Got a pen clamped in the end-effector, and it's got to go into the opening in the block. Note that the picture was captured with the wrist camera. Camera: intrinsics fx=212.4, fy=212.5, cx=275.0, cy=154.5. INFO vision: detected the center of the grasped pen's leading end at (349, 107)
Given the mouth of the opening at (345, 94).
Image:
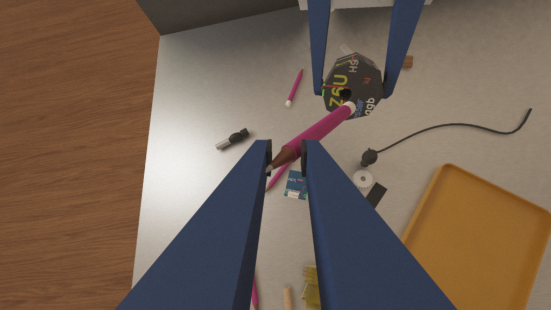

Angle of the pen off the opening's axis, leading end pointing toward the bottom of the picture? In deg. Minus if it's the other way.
-2
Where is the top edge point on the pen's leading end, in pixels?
(350, 102)
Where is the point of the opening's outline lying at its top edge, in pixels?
(346, 88)
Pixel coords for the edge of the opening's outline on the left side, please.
(339, 94)
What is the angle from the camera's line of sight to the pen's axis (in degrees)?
26
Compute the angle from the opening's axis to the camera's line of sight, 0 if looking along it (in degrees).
14
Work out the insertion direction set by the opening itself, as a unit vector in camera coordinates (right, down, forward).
[0.29, -0.49, 0.83]
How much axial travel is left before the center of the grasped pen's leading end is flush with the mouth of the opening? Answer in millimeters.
Unclear from nearly end-on: roughly 27 to 50 mm. A look from the side would settle it.
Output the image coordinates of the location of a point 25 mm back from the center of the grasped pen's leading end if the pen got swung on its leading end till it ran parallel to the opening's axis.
(349, 117)
